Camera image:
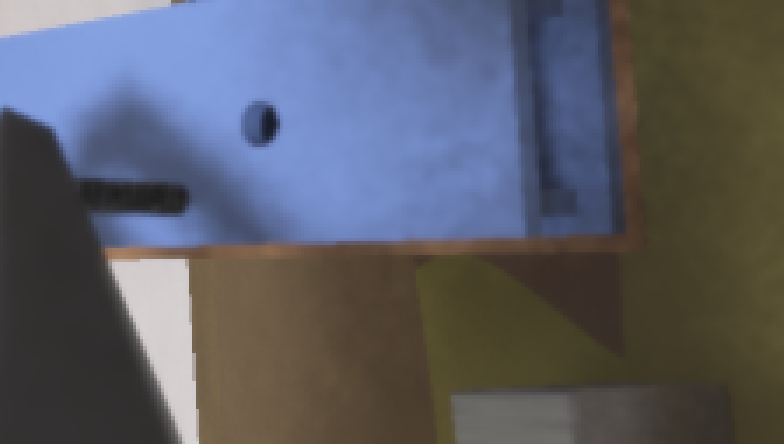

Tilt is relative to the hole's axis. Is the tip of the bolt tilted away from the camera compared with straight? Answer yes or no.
no
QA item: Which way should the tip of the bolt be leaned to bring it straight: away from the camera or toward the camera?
The tip should be leaned 4° away from the camera.
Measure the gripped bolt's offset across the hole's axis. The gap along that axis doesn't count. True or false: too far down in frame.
True
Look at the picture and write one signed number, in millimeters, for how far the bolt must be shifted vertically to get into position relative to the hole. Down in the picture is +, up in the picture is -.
-9.0 mm
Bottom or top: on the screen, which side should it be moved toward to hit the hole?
top
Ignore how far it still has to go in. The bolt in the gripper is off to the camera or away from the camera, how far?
Away from the camera, 8.0 mm.
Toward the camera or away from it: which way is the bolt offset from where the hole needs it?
Away
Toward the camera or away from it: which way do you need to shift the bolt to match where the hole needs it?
Toward
